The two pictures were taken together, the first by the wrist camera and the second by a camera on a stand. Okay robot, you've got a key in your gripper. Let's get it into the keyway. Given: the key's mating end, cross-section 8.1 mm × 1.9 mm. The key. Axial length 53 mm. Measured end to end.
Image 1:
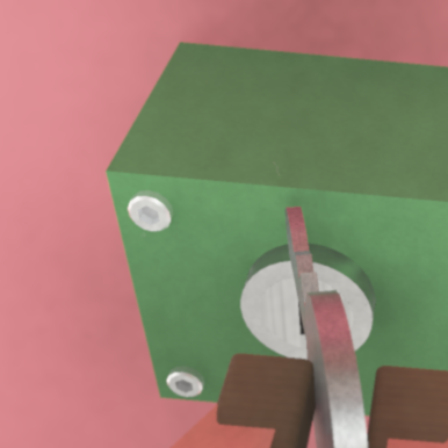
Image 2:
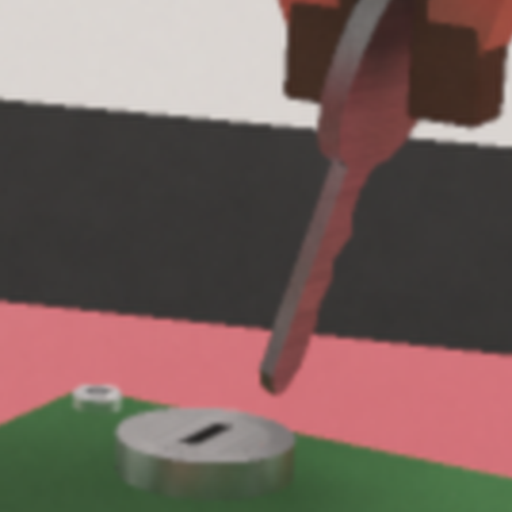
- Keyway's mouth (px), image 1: [306, 314]
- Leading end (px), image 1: [292, 217]
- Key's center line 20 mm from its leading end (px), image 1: [310, 302]
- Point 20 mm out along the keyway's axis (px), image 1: [284, 410]
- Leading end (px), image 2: [272, 390]
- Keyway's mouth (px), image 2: [206, 434]
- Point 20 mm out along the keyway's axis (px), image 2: [214, 255]
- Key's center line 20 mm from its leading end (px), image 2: [331, 229]
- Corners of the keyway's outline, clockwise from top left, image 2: [178, 442], [215, 423], [234, 427], [196, 446]
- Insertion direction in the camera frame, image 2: [-0.04, 0.89, 0.45]
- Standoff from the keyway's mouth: 0.5 mm
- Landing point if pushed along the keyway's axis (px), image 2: [272, 395]
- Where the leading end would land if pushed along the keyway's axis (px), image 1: [293, 215]
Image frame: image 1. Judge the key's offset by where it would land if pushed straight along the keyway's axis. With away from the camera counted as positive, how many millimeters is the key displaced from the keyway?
-16.9 mm
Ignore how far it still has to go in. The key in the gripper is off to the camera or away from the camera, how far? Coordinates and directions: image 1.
To the camera, 16.9 mm.
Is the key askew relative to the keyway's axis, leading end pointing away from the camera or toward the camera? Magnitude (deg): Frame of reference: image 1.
8° away
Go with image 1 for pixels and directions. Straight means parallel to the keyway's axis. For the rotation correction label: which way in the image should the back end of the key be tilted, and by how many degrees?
Left, 14°
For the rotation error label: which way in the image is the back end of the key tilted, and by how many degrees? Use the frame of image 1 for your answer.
Right, 14°
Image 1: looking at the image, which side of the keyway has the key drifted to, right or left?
left
